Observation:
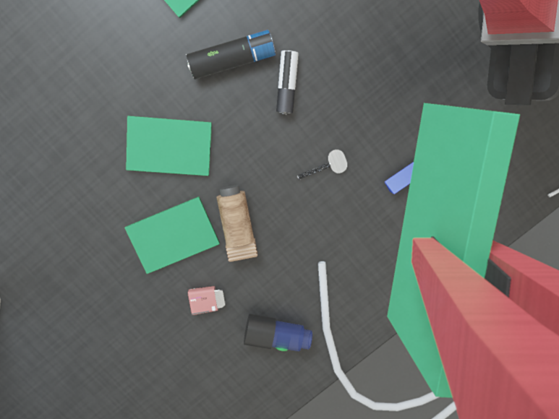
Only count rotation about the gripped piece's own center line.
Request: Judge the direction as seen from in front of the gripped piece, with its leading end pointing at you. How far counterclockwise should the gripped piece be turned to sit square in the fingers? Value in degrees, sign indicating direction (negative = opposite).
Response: -7
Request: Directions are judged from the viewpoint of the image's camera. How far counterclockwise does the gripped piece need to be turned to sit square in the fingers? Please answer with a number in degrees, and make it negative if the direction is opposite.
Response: 7
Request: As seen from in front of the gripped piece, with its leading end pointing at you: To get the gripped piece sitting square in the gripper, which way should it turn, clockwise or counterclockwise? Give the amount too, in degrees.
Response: Clockwise, 7 degrees
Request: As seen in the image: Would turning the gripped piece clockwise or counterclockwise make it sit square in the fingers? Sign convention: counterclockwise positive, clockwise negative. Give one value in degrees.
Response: 7
